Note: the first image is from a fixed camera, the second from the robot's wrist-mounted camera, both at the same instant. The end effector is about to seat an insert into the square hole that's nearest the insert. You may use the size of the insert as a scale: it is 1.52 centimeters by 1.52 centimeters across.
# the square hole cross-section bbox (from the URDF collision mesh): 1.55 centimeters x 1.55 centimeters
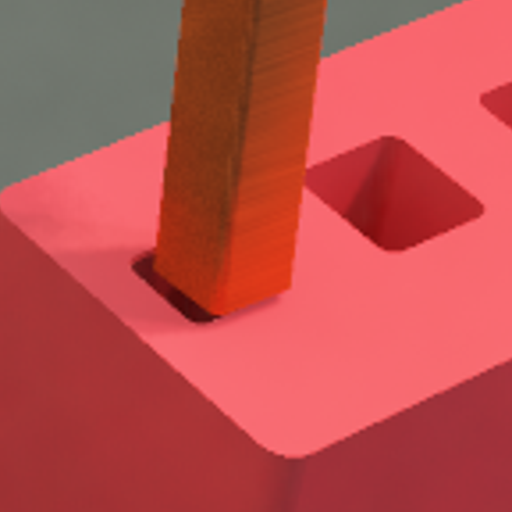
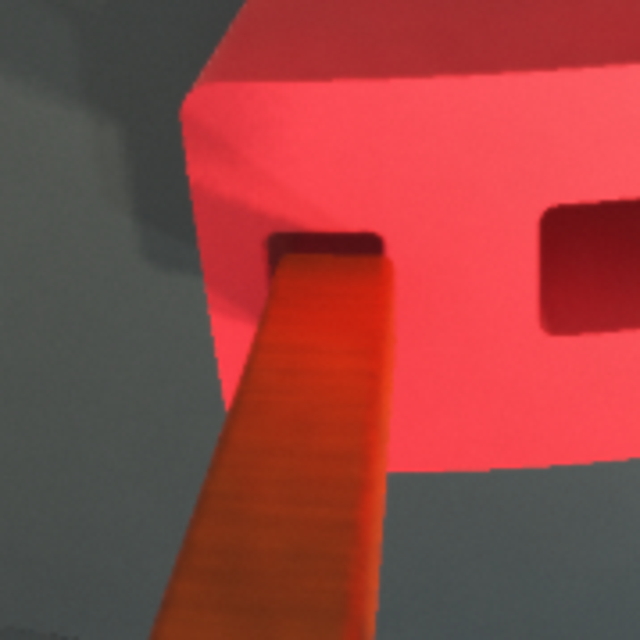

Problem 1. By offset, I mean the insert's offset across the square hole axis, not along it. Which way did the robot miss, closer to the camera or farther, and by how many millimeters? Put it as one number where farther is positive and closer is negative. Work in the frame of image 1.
-0.9 mm

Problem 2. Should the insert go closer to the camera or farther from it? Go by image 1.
Farther

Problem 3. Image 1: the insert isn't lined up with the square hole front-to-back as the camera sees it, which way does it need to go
back, away from the camera

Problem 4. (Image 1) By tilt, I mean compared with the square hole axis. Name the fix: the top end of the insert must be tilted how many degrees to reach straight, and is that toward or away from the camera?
5 degrees toward the camera

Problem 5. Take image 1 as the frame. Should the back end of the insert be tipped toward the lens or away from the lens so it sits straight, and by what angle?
Toward the lens, 5°

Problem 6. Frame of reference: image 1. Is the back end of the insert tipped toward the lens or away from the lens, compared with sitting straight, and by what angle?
Away from the lens, 5°

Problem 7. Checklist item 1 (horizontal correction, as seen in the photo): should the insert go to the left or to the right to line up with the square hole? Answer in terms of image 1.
Left

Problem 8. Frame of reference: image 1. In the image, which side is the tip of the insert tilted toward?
Right

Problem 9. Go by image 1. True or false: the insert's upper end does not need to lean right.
false

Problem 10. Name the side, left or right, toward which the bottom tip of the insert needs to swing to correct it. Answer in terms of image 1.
left
